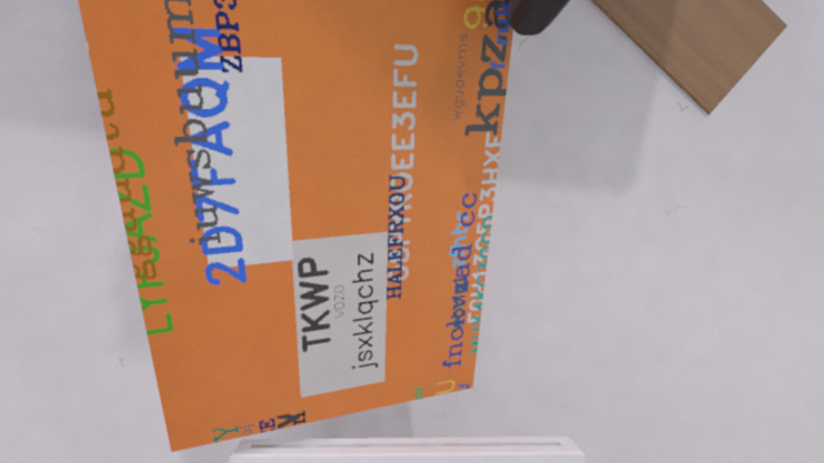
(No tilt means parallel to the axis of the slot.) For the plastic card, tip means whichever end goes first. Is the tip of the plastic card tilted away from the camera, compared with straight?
Yes

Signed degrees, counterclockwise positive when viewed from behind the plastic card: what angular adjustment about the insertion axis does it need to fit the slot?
-21

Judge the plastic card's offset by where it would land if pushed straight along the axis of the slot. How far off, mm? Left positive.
12 mm

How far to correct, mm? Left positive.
-12 mm
